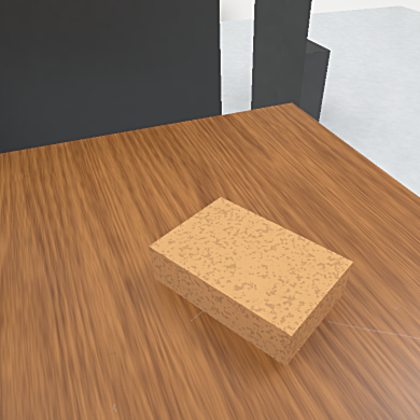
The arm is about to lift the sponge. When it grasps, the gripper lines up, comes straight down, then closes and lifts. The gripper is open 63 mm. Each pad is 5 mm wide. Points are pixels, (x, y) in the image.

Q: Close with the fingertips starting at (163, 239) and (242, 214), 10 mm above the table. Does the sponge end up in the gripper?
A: No
